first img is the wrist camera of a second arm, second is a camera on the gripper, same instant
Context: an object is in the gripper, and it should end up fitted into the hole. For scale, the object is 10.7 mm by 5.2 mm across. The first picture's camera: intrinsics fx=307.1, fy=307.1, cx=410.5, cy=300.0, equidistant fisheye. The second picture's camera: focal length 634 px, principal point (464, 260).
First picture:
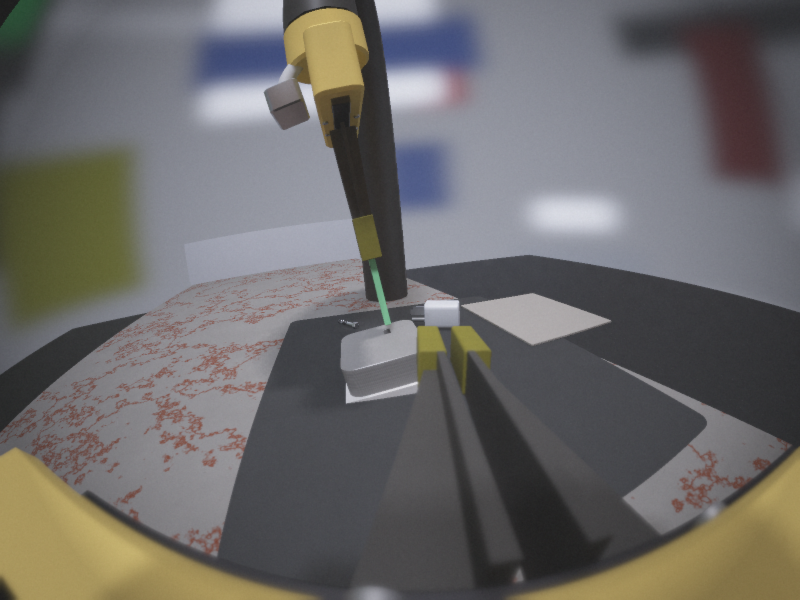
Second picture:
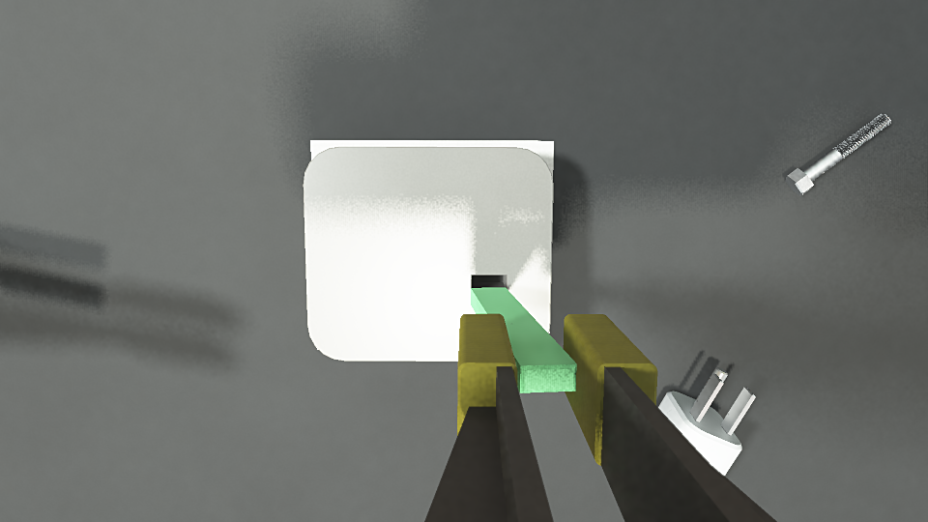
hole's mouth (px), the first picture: (386, 331)
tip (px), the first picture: (387, 323)
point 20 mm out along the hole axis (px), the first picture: (381, 310)
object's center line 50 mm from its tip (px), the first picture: (373, 268)
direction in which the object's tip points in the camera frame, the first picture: [0.23, 0.96, 0.17]
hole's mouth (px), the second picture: (489, 284)
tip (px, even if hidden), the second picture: (487, 295)
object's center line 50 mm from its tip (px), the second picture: (519, 339)
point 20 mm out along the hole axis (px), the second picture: (491, 296)
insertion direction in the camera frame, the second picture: [0.00, -0.14, 0.99]
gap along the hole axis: 0.69 cm
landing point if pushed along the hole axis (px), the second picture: (487, 291)
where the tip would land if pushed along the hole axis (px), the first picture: (389, 331)

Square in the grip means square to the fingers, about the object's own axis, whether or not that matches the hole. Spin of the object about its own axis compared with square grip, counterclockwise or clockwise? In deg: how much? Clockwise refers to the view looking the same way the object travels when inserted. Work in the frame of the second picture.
0°

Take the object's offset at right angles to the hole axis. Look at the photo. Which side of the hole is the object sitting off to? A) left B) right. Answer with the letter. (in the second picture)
A

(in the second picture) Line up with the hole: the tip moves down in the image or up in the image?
up

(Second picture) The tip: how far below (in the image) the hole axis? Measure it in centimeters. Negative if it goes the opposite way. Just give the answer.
0.24

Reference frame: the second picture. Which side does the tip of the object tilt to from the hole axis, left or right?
left

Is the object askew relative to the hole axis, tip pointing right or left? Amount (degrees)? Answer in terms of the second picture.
left, 6°

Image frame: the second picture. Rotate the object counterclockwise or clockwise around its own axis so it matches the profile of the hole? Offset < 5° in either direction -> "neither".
neither

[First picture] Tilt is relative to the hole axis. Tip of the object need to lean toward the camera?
No

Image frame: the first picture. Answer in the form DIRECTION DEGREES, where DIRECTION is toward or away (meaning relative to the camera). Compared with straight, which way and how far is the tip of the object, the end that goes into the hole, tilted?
toward 6

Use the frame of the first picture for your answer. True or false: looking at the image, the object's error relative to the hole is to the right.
True

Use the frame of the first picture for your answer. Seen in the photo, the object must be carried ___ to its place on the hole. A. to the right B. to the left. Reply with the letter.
B
